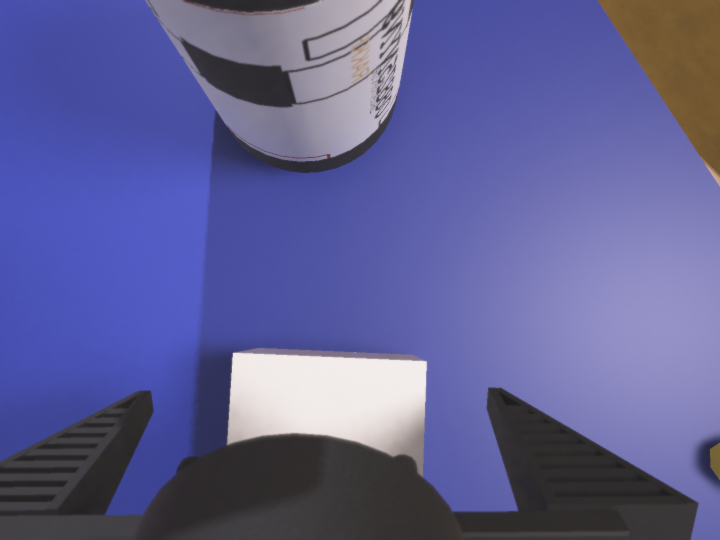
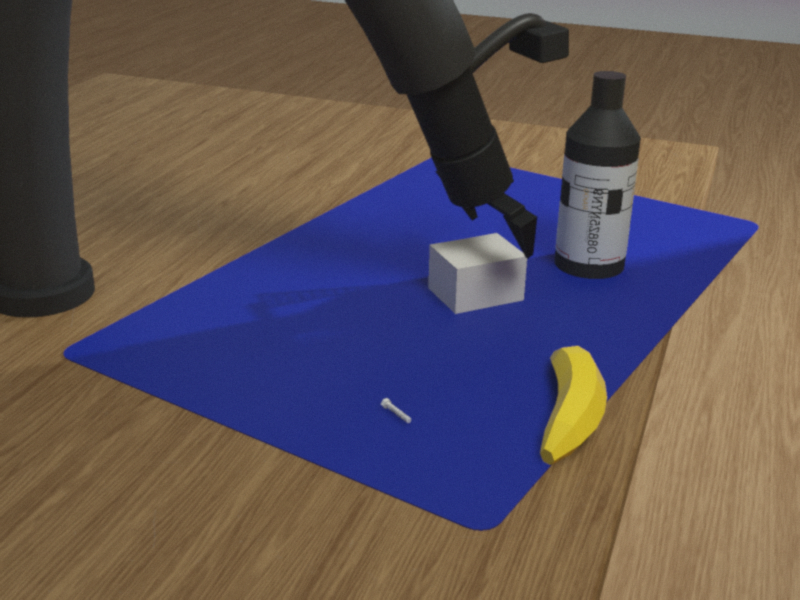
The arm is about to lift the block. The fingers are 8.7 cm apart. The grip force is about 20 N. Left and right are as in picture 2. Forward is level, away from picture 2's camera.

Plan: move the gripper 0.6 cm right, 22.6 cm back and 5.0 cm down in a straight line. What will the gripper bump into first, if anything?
The block
